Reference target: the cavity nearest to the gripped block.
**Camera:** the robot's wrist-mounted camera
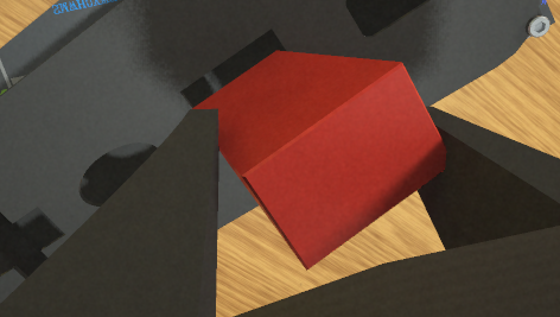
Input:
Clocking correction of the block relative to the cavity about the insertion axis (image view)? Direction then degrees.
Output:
CCW 3 deg
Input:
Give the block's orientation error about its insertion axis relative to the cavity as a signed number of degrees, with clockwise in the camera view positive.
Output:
3°
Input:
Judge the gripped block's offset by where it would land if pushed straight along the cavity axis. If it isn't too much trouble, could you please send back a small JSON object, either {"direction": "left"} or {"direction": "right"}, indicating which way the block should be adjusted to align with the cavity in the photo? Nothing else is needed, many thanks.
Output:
{"direction": "left"}
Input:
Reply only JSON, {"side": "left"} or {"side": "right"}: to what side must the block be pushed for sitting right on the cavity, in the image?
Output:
{"side": "left"}
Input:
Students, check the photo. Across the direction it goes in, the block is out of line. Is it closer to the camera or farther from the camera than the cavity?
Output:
Farther
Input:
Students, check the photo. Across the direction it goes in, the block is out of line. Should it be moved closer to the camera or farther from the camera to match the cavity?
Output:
Closer
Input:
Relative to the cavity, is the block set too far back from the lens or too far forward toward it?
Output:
Too far back from the lens, 2.4 mm.
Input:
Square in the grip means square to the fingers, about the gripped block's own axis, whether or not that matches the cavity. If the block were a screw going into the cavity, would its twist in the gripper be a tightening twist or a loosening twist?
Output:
It would be a loosening twist of 33 degrees.
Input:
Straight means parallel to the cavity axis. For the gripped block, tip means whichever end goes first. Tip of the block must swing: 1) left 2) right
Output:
2
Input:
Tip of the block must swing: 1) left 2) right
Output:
2
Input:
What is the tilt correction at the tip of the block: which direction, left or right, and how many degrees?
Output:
Right, 14°
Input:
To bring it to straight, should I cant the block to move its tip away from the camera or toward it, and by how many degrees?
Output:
Tip toward the camera, 11°
